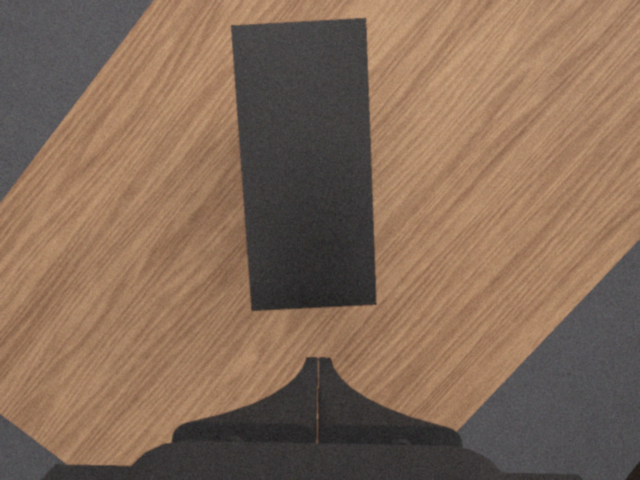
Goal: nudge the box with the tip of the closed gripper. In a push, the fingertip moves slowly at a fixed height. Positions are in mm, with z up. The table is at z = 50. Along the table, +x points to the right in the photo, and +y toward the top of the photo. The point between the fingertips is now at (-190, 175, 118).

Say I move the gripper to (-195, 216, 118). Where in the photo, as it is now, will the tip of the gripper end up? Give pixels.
(305, 265)

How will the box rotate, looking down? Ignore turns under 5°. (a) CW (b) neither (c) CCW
b
